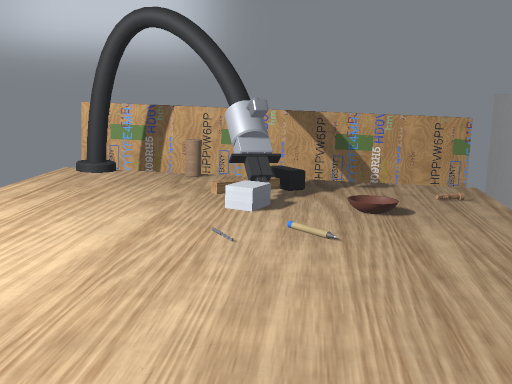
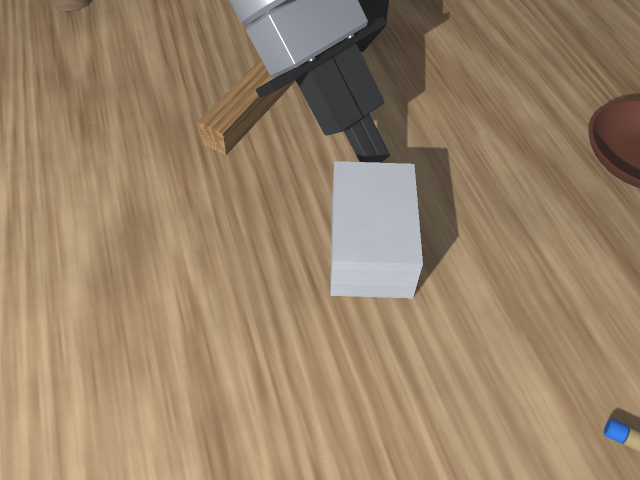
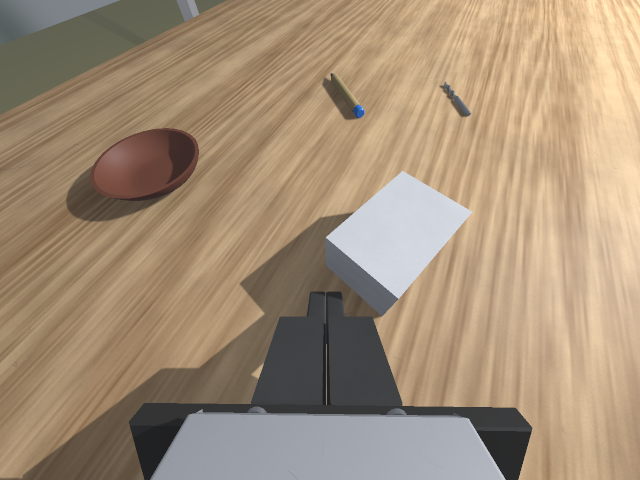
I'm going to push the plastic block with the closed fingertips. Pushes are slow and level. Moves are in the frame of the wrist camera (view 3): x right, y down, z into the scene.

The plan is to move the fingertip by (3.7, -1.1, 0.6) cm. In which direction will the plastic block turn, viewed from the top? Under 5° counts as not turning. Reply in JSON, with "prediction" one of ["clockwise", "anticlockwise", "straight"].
{"prediction": "anticlockwise"}

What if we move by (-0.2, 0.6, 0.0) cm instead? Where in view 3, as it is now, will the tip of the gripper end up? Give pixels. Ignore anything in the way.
(321, 309)

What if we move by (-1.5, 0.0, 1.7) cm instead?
(302, 292)

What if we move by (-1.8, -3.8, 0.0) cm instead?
(295, 236)
